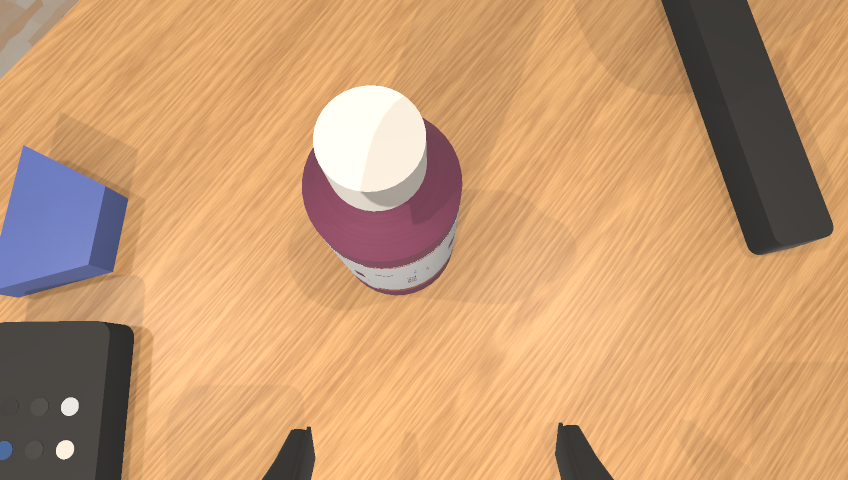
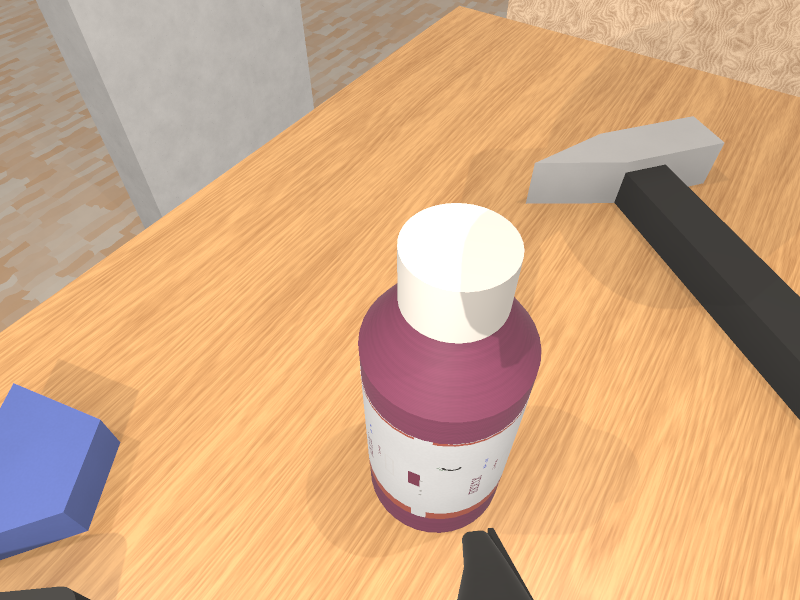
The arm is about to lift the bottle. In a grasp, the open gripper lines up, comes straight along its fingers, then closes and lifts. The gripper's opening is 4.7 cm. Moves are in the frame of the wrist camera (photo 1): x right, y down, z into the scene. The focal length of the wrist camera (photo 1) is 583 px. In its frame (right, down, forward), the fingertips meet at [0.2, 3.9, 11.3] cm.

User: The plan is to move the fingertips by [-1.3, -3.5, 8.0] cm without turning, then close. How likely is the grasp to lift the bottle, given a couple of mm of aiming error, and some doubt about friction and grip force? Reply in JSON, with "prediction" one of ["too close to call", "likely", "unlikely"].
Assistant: {"prediction": "too close to call"}
